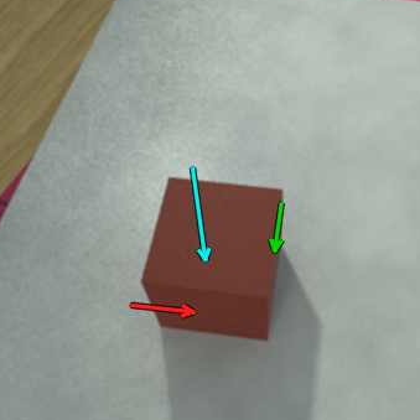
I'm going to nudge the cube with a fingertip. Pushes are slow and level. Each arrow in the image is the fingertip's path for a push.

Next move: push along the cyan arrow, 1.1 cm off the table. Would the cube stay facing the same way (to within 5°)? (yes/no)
no
